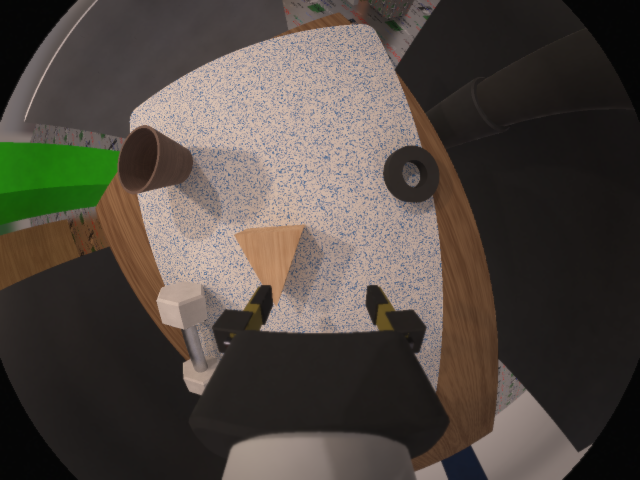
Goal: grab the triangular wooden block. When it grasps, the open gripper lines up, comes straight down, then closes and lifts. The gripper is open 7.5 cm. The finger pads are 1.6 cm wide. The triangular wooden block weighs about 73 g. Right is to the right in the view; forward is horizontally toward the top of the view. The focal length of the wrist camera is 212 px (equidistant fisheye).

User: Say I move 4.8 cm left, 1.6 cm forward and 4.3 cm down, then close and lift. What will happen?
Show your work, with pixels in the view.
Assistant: Open fingertips: [235, 259] and [308, 260]
Their height above the table: 4.8 cm
Way in: clear.
Between the pads: nothing. They close 0.6 cm short of it.
Answer: The fingers miss it, and close on air.

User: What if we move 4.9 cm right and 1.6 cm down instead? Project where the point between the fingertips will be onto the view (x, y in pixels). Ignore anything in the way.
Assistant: [375, 287]

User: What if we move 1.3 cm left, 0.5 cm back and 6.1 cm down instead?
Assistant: [307, 274]

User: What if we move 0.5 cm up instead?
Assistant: [319, 299]

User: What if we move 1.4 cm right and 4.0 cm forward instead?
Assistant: [338, 247]
